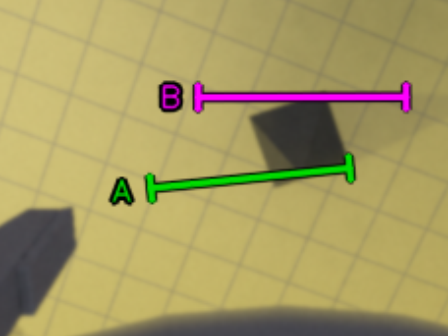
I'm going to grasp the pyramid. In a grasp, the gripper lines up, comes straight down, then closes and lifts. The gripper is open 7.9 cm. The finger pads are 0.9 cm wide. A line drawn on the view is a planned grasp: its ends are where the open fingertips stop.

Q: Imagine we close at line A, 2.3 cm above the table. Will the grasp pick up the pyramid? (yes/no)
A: yes
